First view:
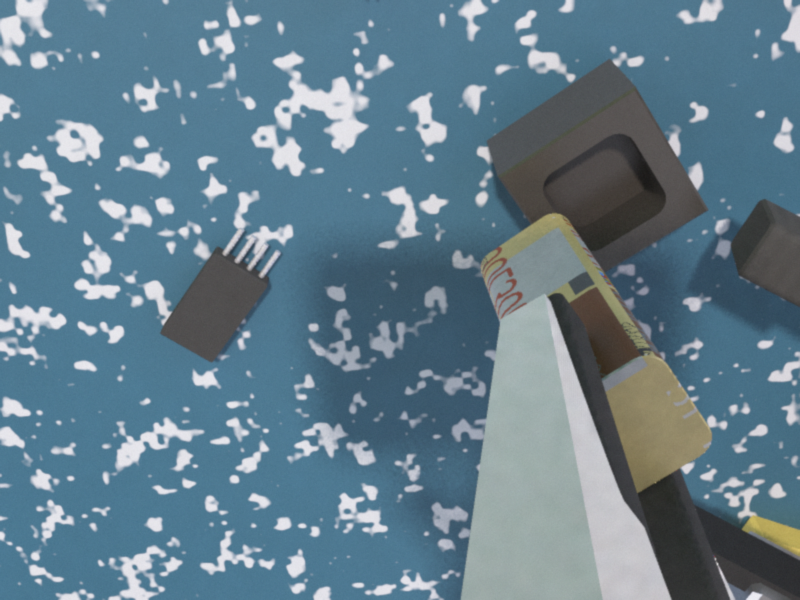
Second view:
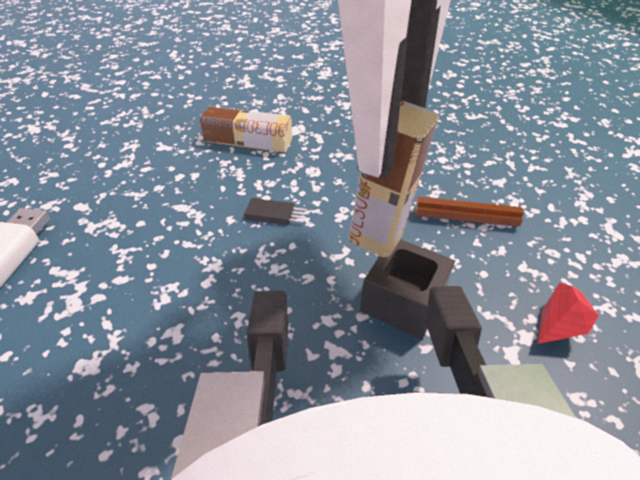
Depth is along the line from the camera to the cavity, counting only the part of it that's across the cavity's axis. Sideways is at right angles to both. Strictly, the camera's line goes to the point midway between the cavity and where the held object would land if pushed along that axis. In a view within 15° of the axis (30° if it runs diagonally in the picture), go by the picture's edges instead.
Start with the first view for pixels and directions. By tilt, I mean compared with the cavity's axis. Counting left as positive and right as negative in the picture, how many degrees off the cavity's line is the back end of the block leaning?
-4°
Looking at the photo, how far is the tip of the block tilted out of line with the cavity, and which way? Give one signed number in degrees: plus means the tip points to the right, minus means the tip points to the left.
-4°
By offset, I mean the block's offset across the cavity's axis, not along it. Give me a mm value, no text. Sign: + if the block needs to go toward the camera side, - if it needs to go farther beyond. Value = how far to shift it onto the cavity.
3
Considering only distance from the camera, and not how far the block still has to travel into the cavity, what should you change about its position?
Move it closer to the camera
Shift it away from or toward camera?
Toward
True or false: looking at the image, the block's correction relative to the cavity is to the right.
True
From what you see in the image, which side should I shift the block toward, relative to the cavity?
The right
